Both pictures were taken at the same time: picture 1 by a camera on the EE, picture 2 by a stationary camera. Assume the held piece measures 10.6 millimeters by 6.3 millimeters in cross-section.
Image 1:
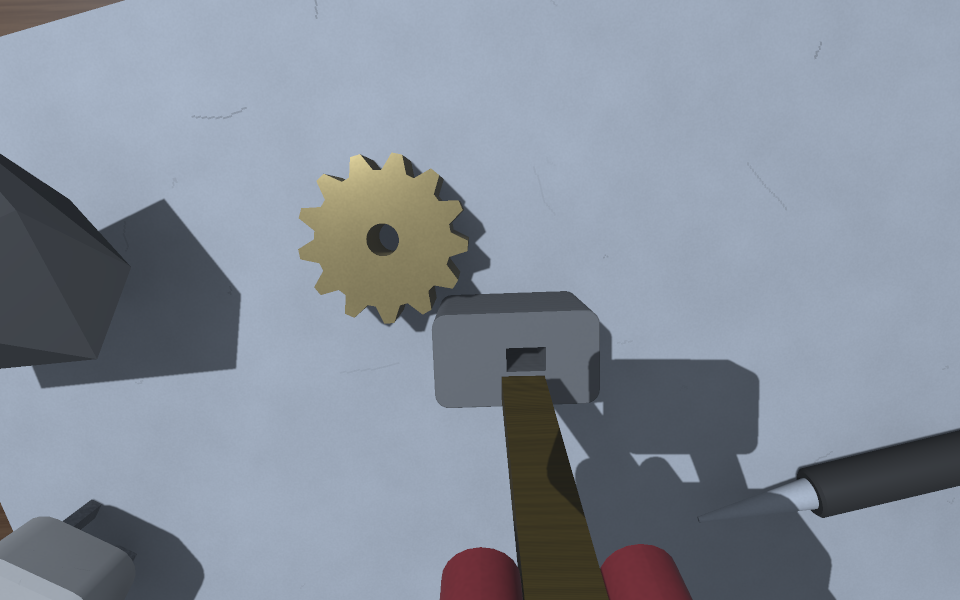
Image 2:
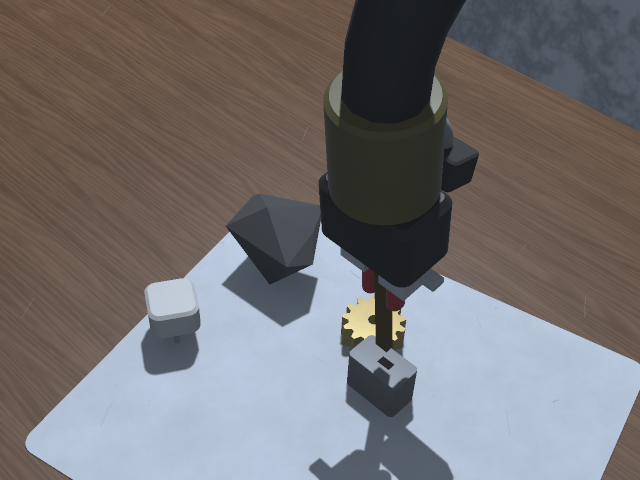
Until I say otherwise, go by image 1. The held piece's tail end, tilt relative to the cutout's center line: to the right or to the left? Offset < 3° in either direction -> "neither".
neither
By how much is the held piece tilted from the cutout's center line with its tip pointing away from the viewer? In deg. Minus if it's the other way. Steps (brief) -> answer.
If it were straight, the held piece would be seen about 19° from end-on
It's seen about 26° from end-on
Its tail end leans 26 - 19 = 7° away from the viewer, so its tip points toward the viewer
So: -7
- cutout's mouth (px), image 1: x=526, y=359
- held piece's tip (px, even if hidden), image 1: x=522, y=386
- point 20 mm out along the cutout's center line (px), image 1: x=533, y=382
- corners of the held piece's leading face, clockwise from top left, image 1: x=503, y=377, x=542, y=376, x=542, y=396, x=503, y=397
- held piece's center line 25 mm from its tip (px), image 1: x=533, y=441
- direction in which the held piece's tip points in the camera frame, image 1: [-0.01, -0.29, 0.96]
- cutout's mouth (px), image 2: x=385, y=363
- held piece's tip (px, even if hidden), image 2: x=384, y=345
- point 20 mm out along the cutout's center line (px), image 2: x=388, y=346
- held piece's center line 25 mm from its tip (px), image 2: x=383, y=326
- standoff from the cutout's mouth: 19.1 mm
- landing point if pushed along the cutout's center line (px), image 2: x=381, y=362
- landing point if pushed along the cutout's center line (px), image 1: x=517, y=364
